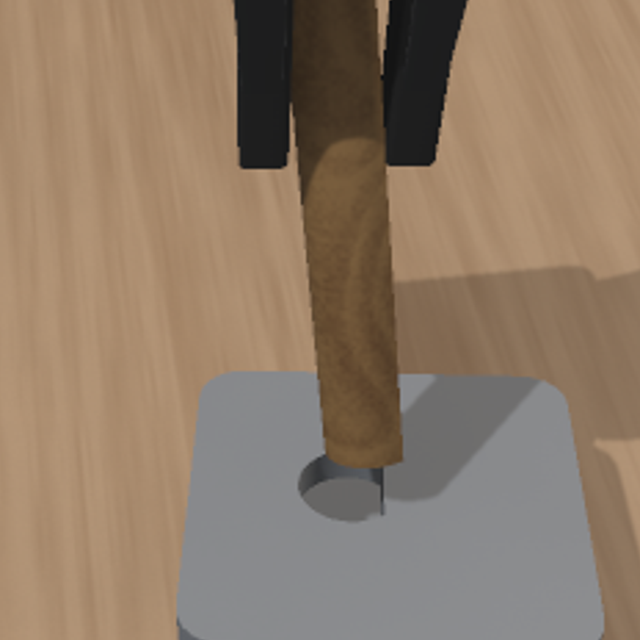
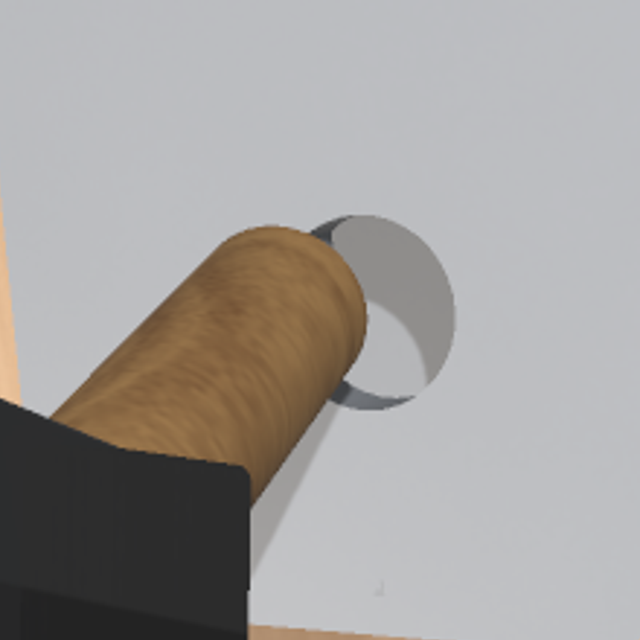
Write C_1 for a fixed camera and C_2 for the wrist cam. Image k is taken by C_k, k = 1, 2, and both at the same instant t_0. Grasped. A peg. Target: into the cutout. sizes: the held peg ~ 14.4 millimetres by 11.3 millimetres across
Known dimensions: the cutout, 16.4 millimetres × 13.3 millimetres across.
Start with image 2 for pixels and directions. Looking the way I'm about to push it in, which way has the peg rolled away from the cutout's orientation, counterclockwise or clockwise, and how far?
Counterclockwise, 3°.
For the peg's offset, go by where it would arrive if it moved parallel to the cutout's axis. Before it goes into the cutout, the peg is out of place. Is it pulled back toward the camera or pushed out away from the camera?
Pushed out
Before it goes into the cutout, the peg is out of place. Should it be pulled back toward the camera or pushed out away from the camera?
Pulled back
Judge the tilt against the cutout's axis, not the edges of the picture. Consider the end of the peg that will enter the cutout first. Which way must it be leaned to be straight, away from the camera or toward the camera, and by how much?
Toward the camera, 3°
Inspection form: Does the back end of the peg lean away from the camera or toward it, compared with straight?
The back end leans 3° toward the camera.
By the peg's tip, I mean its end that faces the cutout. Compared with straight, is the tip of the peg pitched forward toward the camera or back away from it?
The tip is pitched back away from the camera.
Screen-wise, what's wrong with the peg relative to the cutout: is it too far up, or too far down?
It's too far up on the screen.
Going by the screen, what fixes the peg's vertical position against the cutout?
Bring it lower
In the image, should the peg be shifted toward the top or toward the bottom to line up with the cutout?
Toward the bottom
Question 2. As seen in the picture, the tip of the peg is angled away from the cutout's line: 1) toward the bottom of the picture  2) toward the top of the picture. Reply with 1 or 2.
2
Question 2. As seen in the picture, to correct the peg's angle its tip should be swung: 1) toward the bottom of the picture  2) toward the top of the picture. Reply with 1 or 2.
1
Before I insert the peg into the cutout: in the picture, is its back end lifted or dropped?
Dropped
